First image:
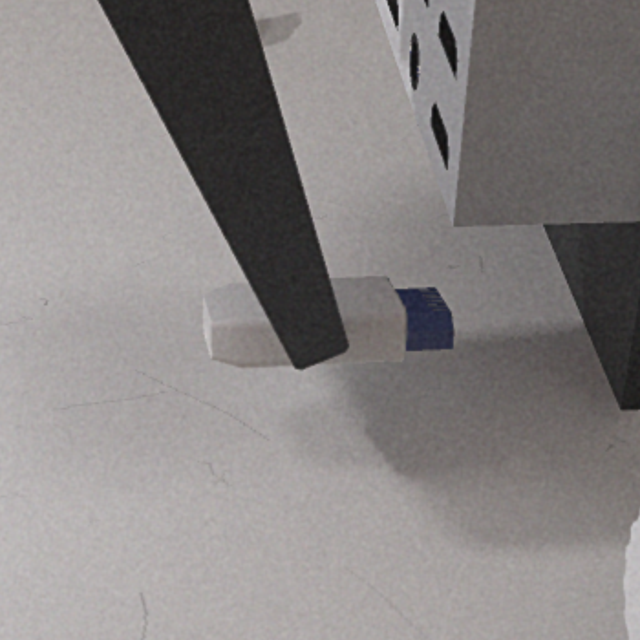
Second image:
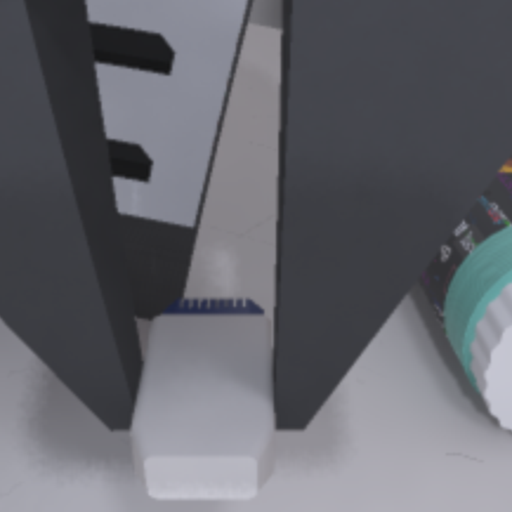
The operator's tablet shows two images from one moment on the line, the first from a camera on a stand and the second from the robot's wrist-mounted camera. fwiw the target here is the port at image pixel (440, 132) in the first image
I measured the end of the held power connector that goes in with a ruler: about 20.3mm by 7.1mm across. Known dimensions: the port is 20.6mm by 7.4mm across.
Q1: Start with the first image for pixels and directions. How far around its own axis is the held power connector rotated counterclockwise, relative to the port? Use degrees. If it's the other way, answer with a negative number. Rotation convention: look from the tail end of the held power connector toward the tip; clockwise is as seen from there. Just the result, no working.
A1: 13

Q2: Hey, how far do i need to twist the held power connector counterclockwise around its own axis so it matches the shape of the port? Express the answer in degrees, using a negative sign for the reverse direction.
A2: -13

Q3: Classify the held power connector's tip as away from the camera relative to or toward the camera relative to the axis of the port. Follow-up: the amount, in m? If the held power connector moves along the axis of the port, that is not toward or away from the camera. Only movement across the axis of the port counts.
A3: 0.0091 m toward

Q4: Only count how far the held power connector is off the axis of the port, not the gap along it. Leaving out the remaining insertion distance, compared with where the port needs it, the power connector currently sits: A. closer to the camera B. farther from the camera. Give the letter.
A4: A

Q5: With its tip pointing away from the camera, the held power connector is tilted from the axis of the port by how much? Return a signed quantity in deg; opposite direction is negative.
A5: 1
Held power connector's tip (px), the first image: (443, 314)
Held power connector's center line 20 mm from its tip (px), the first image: (347, 319)
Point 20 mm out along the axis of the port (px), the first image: (346, 135)
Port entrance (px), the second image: (98, 155)
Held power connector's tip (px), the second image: (214, 312)
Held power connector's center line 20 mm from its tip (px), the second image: (209, 368)
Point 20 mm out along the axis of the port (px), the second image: (74, 194)
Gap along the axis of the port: 0.0020 m
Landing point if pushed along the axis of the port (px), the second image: (214, 307)
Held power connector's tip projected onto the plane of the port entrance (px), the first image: (453, 314)
